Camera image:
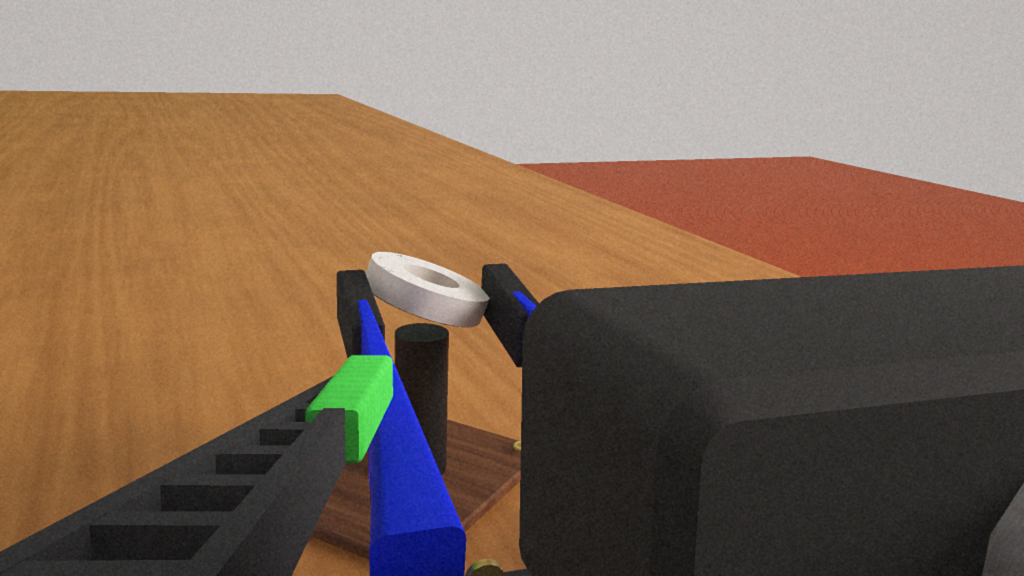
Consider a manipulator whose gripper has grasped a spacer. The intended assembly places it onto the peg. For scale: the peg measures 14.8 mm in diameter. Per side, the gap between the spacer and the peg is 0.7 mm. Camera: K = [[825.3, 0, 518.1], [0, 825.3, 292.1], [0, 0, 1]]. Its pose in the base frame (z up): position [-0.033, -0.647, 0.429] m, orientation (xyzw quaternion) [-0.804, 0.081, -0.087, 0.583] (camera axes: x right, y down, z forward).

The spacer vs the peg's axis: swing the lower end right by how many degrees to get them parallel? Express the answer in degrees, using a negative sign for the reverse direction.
19

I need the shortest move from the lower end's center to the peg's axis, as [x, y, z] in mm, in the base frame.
[0.0, -0.1, 0.0]

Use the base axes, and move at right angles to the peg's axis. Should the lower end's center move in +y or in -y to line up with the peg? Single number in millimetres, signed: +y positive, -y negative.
-0.1

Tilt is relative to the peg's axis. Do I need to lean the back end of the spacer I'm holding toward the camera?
Yes.

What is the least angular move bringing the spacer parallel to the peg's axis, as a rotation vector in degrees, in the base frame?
[1, -19, 0]

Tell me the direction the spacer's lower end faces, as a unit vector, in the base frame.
[-0.33, -0.02, -0.94]

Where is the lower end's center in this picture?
(422, 301)

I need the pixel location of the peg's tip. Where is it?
(421, 332)

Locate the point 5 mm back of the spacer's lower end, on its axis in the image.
(428, 284)

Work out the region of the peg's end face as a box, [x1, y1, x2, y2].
[394, 323, 448, 342]

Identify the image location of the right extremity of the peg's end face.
(449, 332)

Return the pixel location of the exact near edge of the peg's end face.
(421, 342)

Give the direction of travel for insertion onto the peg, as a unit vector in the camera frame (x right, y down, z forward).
[-0.05, 0.95, 0.31]

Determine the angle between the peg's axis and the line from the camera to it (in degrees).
69°

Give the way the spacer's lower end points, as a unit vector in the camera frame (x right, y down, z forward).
[-0.36, 0.91, 0.19]

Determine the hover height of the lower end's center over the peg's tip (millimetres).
8.8 mm

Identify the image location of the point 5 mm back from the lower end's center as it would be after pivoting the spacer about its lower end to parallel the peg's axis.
(422, 283)

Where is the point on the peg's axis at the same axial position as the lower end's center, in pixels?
(422, 301)

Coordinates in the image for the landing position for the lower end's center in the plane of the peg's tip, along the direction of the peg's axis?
(421, 332)
